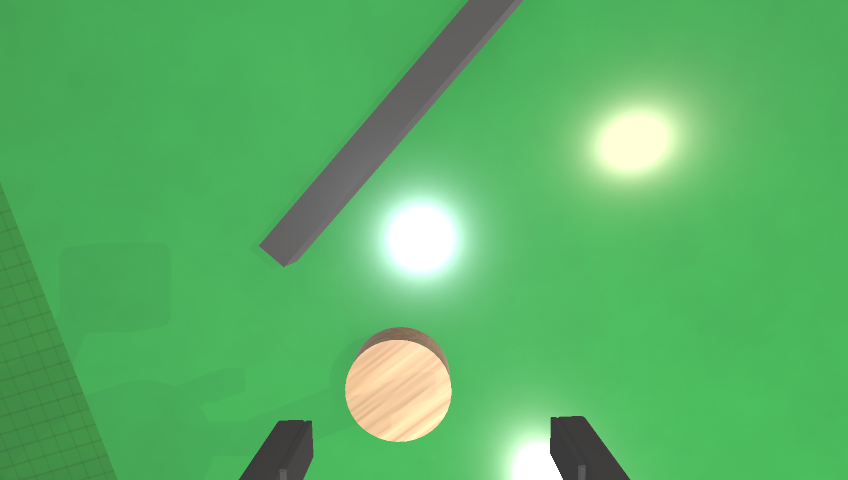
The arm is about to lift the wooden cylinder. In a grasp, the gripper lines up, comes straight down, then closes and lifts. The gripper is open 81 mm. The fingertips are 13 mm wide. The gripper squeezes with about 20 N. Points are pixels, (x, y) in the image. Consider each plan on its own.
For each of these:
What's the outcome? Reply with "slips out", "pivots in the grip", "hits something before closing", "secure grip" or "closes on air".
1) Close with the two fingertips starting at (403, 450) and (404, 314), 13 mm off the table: secure grip
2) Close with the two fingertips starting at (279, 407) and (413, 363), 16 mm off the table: hits something before closing
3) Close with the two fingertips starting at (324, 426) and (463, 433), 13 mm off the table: slips out
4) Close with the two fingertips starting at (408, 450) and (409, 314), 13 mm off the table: secure grip
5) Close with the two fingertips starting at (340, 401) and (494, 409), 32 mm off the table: closes on air
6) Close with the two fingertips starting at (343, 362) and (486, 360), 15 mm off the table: secure grip
